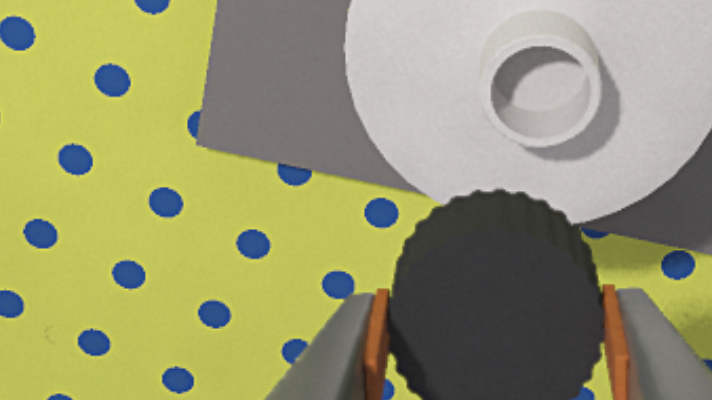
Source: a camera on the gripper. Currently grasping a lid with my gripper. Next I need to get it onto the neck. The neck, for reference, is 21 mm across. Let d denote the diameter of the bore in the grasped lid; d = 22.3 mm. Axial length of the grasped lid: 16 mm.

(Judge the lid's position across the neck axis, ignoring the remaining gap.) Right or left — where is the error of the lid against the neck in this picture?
Left

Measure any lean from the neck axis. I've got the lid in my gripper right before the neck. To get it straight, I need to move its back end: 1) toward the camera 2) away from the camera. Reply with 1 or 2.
2

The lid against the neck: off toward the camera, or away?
away

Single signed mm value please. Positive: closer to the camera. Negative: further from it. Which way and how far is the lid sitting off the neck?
-2.1
